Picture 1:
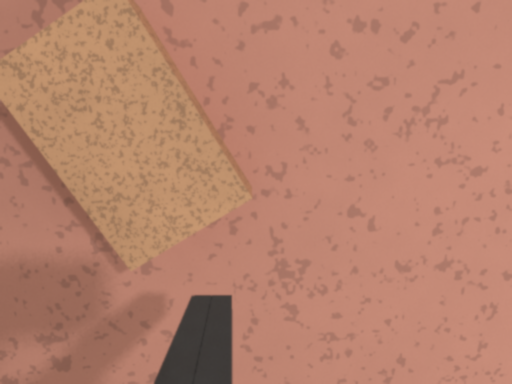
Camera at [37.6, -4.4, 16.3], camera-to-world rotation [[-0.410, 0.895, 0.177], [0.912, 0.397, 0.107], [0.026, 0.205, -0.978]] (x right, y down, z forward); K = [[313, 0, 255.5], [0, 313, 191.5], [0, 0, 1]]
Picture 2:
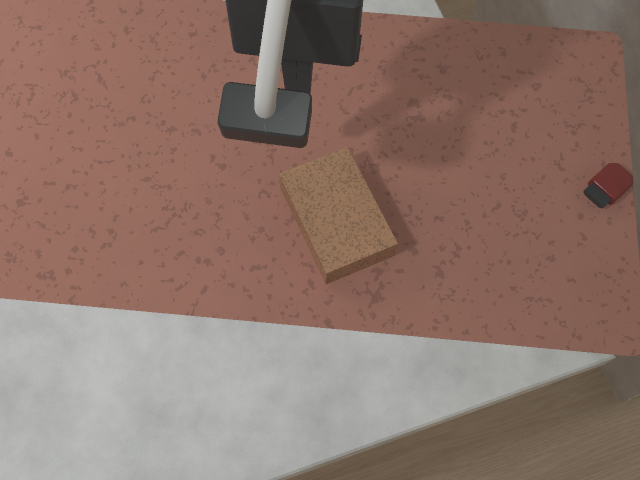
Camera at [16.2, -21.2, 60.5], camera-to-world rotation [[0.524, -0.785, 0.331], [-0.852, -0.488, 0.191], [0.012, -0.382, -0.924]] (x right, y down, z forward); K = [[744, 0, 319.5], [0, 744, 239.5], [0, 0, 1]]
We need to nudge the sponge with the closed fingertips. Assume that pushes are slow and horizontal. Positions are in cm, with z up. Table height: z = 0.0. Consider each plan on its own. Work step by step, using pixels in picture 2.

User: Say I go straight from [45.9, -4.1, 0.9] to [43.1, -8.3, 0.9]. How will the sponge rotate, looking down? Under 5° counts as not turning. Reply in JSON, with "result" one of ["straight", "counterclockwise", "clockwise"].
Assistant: Center of mass: [336, 214]
Path: [323, 142] to [346, 188]
Looking along the push, its line passes 2.0 cm left of the center of mass.
Pushing on the left turns it clockwise.
Answer: {"result": "clockwise"}

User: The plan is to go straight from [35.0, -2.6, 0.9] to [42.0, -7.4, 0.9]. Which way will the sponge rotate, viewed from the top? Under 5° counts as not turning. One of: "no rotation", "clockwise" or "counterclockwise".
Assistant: Center of mass: [336, 214]
Path: [242, 228] to [331, 192]
Looking along the push, its line passes 2.4 cm left of the center of mass.
Pushing on the left turns it clockwise.
Answer: clockwise

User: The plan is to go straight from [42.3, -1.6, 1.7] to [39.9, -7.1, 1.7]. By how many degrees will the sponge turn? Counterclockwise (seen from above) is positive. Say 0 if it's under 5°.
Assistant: Center of mass: [336, 214]
Path: [278, 155] to [316, 205]
Looking along the push, its line passes 1.0 cm right of the center of mass.
Pushing on the right turns it counterclockwise.
Answer: 9

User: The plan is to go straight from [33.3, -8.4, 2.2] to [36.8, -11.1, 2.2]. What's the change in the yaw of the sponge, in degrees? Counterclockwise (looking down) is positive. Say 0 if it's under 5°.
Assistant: Center of mass: [336, 214]
Path: [288, 271] to [337, 254]
Looking along the push, its line passes 3.7 cm right of the center of mass.
Pushing on the right turns it counterclockwise.
Answer: 18
